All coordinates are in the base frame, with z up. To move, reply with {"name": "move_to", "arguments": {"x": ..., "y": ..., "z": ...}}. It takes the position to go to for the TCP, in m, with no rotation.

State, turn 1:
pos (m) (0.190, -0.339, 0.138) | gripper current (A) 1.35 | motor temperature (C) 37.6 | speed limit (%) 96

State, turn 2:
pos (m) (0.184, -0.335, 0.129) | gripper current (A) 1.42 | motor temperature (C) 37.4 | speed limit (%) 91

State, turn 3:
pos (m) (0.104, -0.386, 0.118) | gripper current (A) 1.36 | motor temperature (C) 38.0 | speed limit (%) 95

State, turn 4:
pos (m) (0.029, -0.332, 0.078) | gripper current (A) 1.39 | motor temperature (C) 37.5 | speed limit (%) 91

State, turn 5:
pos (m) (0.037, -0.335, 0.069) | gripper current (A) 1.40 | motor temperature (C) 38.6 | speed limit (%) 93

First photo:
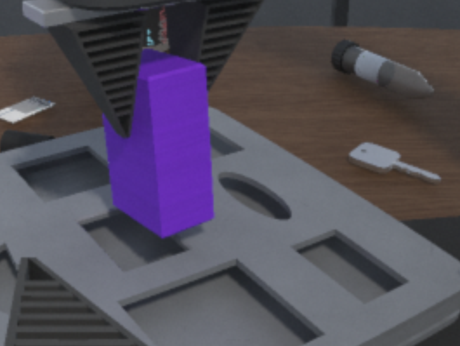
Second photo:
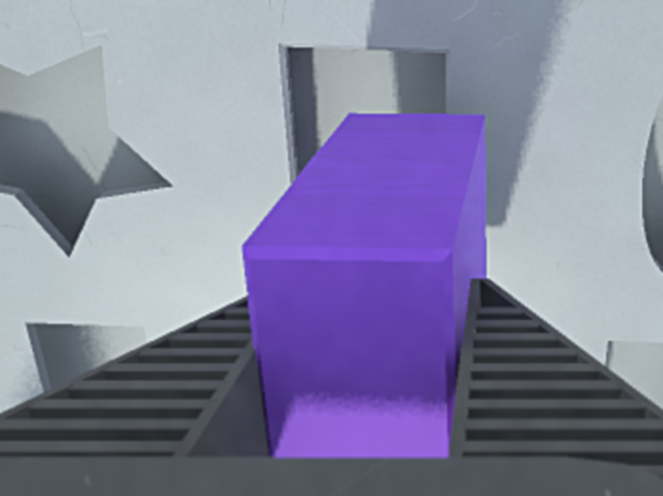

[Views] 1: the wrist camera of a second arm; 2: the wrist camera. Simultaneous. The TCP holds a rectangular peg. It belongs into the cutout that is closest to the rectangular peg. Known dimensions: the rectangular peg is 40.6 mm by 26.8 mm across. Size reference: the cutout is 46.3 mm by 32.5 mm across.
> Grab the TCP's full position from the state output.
(0.037, -0.335, 0.069)
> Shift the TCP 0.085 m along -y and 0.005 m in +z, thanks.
{"name": "move_to", "arguments": {"x": 0.037, "y": -0.420, "z": 0.074}}
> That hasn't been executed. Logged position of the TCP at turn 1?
(0.190, -0.339, 0.138)
